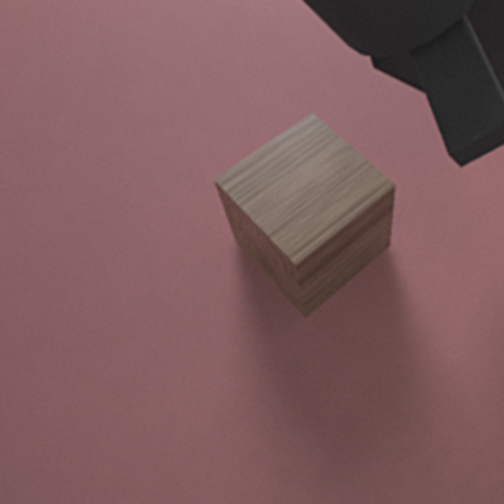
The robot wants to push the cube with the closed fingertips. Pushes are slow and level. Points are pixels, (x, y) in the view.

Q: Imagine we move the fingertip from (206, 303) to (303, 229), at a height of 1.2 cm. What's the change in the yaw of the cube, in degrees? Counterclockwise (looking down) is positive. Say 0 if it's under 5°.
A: 0
